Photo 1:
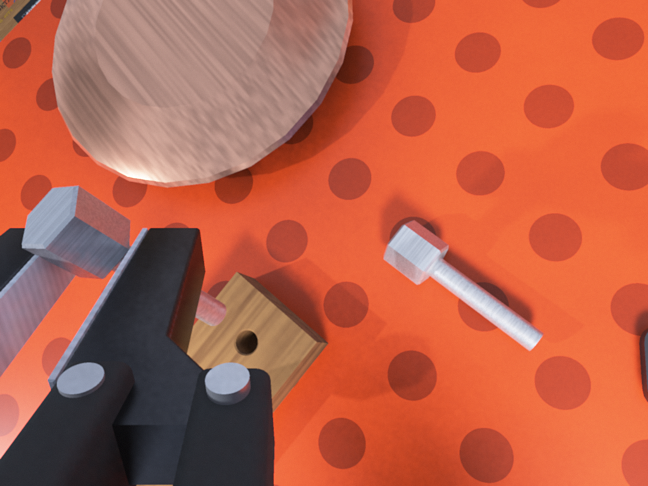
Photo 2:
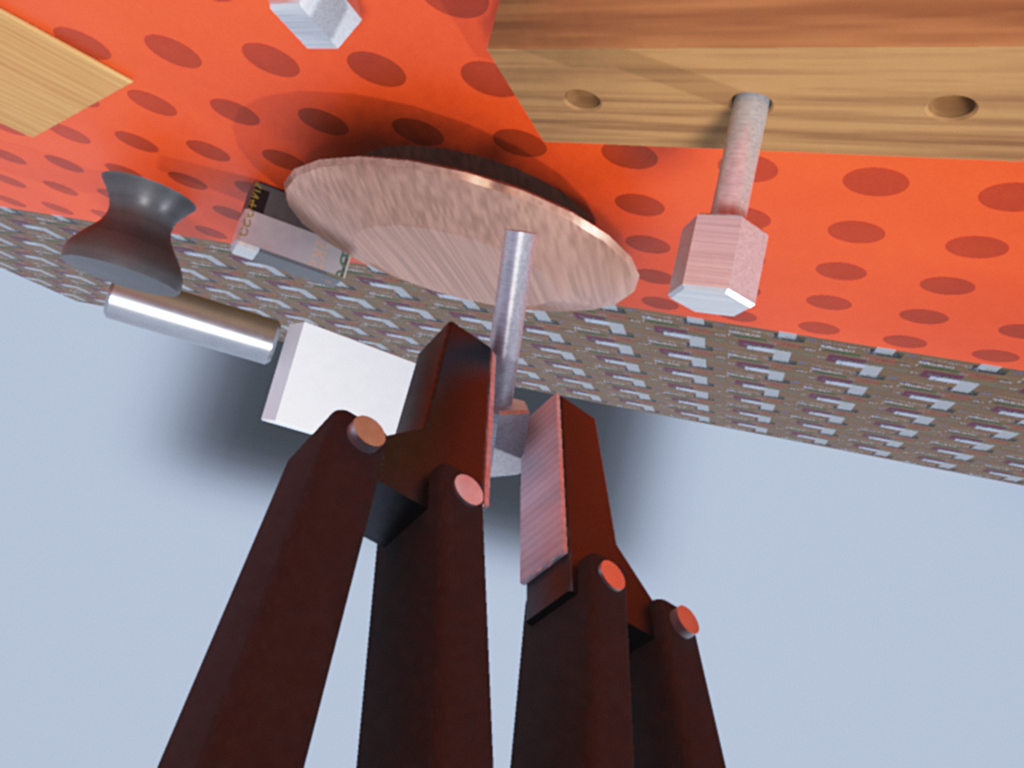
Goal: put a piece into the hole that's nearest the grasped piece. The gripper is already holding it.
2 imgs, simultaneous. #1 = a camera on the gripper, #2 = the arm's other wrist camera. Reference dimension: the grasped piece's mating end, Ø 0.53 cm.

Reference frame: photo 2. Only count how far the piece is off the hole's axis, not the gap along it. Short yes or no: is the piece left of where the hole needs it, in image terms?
Yes

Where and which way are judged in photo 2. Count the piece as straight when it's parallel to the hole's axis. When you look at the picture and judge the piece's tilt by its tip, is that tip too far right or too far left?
The tip is too far left.

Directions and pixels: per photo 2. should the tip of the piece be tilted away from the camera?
yes

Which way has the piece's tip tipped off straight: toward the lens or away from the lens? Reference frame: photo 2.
Toward the lens, by 23°.

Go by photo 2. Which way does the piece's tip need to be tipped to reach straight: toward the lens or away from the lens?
Away from the lens, by 23°.

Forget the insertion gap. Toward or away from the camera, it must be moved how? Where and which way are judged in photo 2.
Toward the camera

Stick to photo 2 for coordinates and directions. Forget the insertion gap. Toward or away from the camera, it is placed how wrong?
Too far away from the camera

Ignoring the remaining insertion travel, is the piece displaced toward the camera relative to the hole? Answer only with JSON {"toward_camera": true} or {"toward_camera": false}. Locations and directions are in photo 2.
{"toward_camera": false}
